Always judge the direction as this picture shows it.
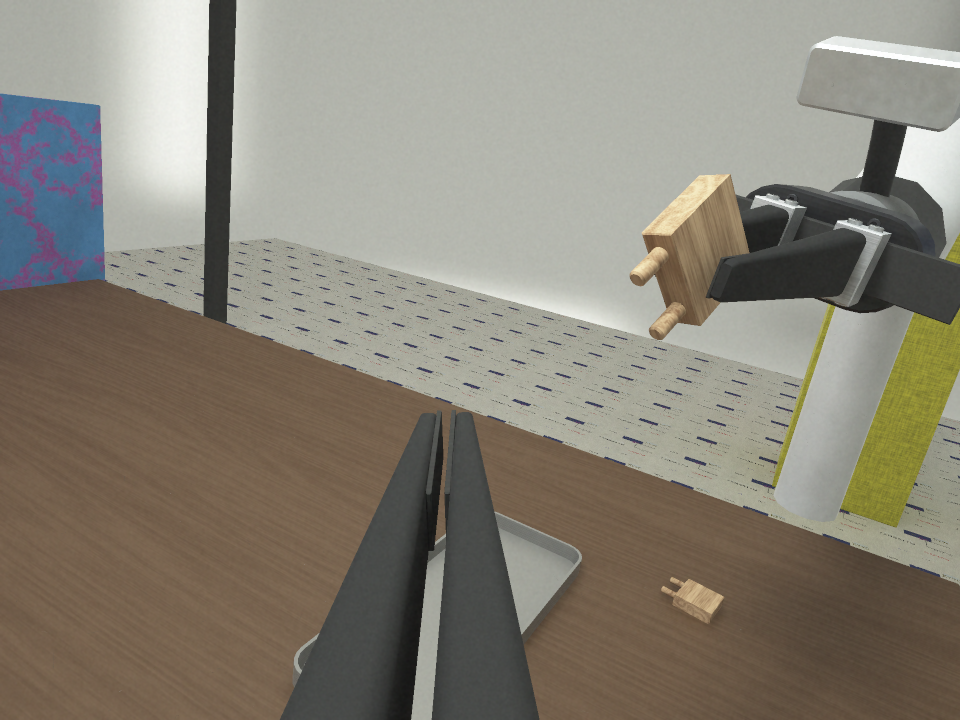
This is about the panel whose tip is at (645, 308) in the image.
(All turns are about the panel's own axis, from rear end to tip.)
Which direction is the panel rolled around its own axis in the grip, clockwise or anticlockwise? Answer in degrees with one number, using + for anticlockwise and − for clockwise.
20
